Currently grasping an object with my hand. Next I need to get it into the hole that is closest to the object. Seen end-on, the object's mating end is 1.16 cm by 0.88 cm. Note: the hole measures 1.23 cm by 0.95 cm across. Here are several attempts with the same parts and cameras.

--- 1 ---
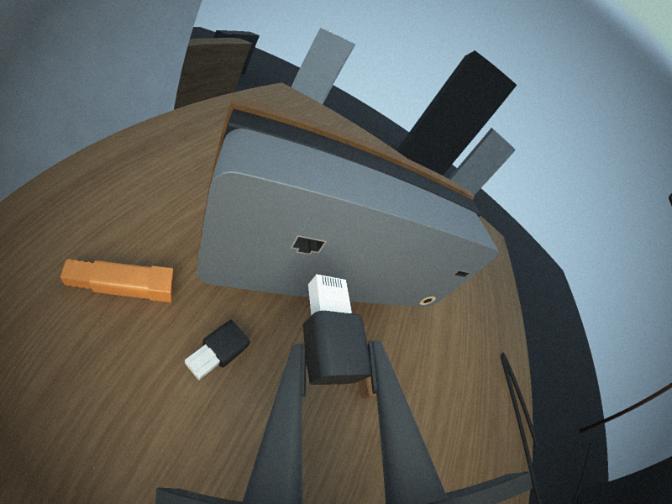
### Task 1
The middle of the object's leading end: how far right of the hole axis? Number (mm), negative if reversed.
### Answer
5.1
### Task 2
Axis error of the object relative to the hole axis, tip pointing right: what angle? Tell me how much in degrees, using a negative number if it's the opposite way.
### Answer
1
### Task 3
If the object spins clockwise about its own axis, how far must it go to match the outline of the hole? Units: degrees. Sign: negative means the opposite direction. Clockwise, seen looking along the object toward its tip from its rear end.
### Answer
-2
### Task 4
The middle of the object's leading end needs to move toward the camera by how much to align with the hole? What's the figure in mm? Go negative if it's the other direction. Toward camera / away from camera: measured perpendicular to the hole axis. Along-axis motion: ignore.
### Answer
-9.6
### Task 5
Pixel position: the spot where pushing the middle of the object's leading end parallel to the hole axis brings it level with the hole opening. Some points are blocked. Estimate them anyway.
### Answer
(318, 228)
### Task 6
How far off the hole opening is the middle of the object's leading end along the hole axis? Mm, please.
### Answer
25.7 mm

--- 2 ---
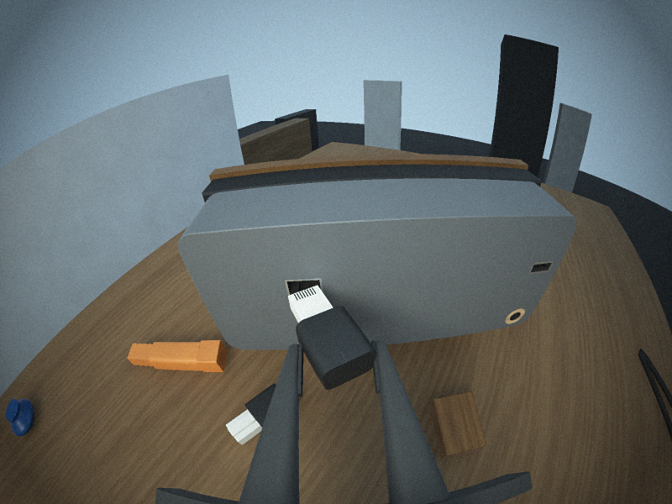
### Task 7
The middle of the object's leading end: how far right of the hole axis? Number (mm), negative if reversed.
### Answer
0.0
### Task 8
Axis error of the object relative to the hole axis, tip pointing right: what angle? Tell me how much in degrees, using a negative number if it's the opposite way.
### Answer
-25
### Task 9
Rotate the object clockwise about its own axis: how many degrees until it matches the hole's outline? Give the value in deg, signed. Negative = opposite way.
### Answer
-2
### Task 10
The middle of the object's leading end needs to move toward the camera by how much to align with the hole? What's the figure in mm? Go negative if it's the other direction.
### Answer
0.1
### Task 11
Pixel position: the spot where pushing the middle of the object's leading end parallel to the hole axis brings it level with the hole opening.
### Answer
(304, 287)
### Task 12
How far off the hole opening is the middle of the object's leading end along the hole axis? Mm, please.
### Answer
4.5 mm
